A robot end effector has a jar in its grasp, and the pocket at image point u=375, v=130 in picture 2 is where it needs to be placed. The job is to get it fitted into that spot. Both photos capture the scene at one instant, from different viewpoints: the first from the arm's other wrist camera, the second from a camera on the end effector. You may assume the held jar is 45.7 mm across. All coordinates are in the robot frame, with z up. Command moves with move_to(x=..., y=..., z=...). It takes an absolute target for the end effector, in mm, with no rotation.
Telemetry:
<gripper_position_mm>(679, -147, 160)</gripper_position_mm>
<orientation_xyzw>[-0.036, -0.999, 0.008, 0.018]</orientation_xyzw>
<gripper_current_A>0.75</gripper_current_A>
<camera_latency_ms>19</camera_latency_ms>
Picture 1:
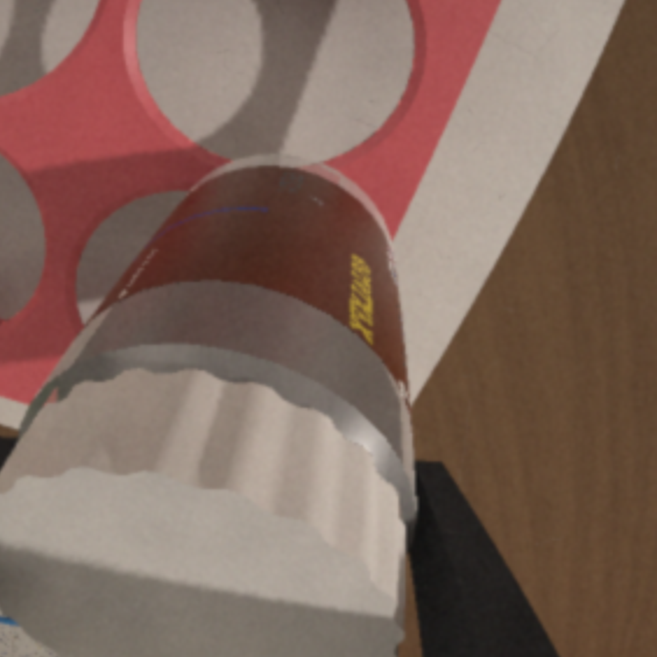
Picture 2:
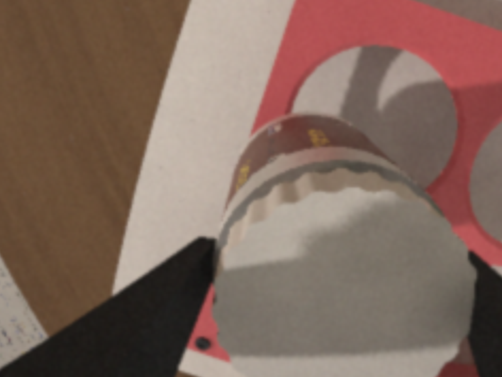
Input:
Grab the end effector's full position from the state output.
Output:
(679, -147, 160)
